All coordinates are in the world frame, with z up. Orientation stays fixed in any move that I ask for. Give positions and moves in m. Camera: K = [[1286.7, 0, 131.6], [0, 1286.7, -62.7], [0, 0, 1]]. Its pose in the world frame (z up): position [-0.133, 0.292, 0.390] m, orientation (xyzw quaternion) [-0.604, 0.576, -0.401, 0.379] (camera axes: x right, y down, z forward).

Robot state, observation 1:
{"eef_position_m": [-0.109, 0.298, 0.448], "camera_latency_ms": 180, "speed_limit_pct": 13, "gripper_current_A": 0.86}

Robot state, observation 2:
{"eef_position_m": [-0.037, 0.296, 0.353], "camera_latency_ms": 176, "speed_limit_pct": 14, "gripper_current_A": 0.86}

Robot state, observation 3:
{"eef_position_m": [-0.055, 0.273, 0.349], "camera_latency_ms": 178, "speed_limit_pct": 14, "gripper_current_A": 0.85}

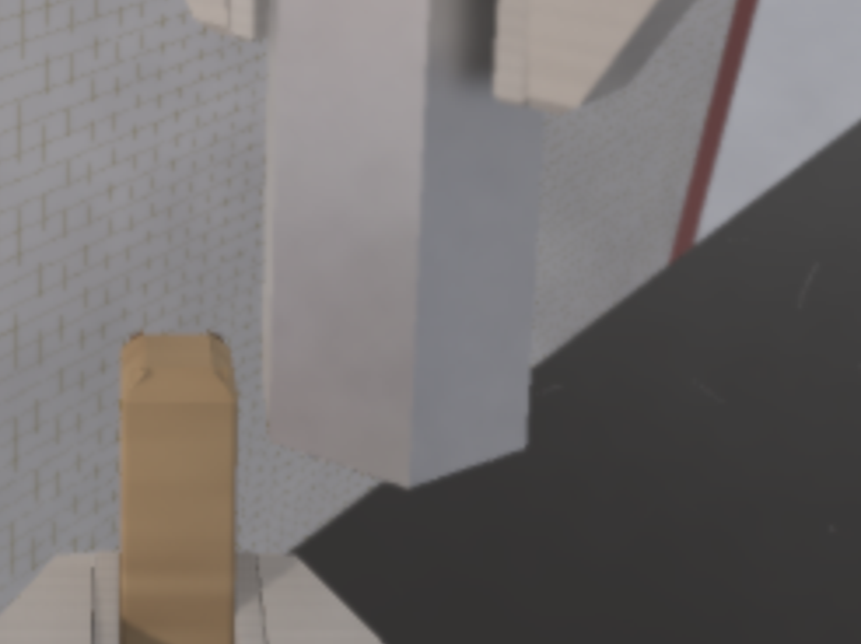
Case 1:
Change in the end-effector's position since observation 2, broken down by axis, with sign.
[-0.018, -0.023, -0.004]
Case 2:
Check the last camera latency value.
178 ms
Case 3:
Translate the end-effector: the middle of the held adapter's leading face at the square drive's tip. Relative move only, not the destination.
[0.012, 0.015, -0.006]
